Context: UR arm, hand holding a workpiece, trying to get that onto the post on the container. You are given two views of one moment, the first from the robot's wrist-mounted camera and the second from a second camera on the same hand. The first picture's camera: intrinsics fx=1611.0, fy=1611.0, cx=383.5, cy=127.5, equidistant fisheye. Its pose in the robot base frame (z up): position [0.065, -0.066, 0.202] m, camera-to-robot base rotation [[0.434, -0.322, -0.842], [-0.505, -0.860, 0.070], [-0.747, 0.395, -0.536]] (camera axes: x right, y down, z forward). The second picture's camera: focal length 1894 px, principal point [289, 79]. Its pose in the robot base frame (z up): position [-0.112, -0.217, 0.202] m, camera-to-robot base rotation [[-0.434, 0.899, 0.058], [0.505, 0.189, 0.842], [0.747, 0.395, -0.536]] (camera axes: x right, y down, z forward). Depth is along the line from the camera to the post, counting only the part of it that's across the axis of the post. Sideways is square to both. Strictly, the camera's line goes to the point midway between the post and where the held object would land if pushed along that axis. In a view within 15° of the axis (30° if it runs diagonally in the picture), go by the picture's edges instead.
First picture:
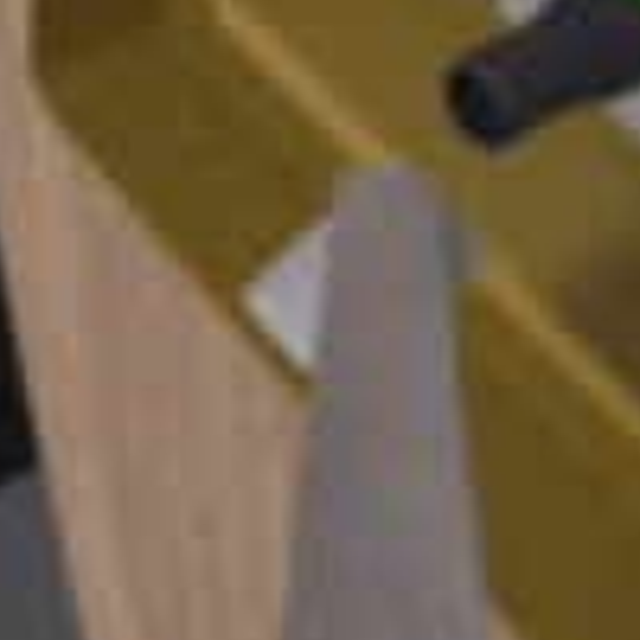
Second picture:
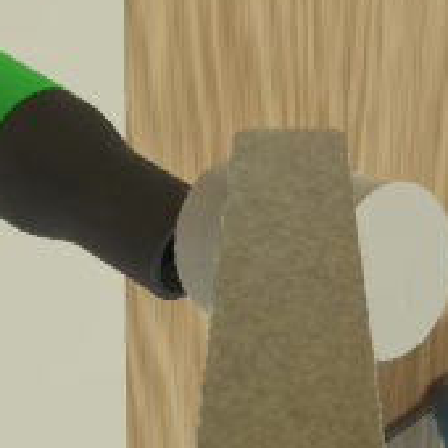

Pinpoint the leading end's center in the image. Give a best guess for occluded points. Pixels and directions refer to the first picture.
[430, 214]
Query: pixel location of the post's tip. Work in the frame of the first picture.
[473, 105]
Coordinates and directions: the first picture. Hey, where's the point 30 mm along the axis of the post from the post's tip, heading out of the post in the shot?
[261, 220]
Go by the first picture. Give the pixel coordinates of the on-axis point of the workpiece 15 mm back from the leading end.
[336, 307]
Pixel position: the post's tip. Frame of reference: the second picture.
[192, 251]
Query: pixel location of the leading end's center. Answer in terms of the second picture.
[235, 235]
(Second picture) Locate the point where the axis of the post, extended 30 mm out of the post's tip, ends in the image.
[422, 393]
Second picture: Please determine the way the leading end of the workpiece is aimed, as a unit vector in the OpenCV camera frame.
[-0.69, -0.09, 0.72]
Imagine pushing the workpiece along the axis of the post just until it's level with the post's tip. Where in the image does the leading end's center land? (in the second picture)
[170, 195]
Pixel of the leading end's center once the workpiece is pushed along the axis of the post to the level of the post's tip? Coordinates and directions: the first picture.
[487, 181]
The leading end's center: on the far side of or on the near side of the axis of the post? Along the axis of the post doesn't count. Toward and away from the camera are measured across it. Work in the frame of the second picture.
Near side
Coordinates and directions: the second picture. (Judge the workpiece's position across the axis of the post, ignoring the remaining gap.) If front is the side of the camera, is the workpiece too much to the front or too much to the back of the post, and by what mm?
Too much to the front, 8.7 mm.
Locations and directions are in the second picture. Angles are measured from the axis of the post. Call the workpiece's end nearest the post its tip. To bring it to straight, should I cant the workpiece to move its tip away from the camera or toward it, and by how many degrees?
Tip toward the camera, 17°
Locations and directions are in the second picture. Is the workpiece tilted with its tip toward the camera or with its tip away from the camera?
It's tilted 17° with its tip away from the camera.
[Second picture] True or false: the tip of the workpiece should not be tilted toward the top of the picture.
False
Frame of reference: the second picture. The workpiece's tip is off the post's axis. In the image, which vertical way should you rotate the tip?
Up
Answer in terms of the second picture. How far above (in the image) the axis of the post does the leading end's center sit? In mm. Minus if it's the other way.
+3.6
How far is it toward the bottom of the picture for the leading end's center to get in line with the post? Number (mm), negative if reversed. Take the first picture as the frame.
-8.1
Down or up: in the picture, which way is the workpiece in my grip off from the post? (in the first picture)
down
